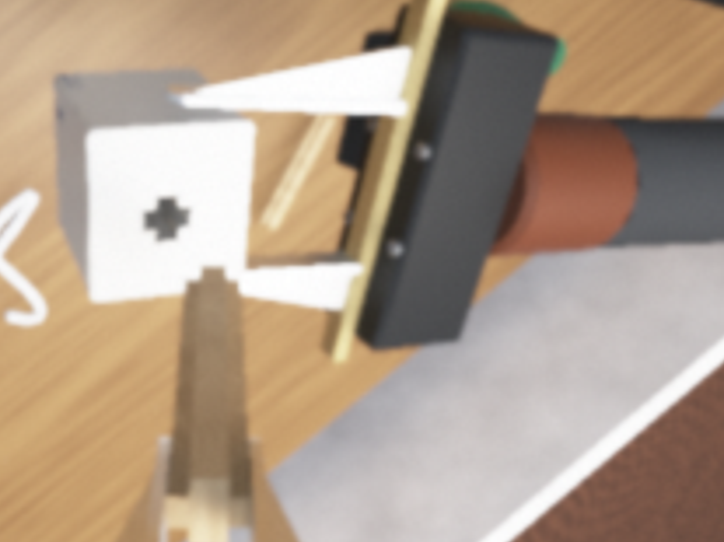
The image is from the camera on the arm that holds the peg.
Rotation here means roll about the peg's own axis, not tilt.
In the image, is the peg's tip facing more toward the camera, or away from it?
Away
